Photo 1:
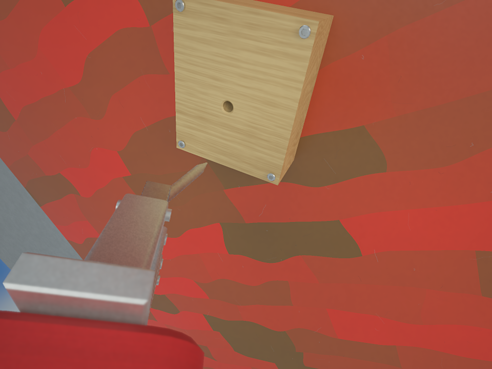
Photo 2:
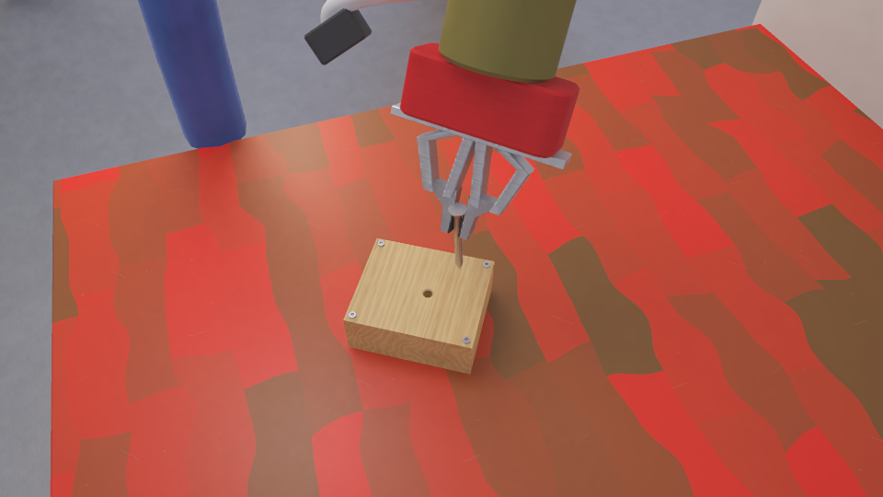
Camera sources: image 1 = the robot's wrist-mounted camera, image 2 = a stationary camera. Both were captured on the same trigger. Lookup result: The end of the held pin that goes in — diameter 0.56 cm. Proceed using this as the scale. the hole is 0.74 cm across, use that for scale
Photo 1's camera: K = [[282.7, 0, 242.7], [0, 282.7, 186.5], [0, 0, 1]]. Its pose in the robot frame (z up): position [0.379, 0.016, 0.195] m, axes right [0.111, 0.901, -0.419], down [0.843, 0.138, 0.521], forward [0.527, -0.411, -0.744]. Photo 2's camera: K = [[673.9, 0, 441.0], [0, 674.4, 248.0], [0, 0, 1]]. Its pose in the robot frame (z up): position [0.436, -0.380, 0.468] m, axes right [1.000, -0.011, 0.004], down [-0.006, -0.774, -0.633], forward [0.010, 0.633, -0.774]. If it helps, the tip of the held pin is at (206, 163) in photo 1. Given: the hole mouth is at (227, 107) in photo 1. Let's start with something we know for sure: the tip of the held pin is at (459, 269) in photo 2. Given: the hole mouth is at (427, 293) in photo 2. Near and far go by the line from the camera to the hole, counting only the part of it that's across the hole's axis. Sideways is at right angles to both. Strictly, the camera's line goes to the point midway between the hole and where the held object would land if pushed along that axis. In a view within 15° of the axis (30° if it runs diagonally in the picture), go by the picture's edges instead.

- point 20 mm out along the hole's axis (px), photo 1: (211, 117)
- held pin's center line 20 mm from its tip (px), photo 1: (188, 178)
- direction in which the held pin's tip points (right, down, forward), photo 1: [0.41, -0.49, 0.77]
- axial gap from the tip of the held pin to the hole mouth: 32 mm
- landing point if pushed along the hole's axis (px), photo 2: (458, 294)
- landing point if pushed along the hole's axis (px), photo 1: (230, 141)
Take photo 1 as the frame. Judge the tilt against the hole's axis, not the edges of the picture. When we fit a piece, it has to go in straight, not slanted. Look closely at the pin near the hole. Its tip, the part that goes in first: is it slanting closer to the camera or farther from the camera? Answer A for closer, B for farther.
B
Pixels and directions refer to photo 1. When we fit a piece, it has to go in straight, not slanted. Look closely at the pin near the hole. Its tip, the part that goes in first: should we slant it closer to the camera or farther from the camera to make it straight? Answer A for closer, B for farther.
A
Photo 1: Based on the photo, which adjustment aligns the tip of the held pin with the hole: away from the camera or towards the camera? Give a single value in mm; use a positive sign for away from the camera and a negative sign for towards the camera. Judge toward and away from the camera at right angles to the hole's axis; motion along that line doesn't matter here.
-14
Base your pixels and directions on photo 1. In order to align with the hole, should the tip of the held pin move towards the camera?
yes
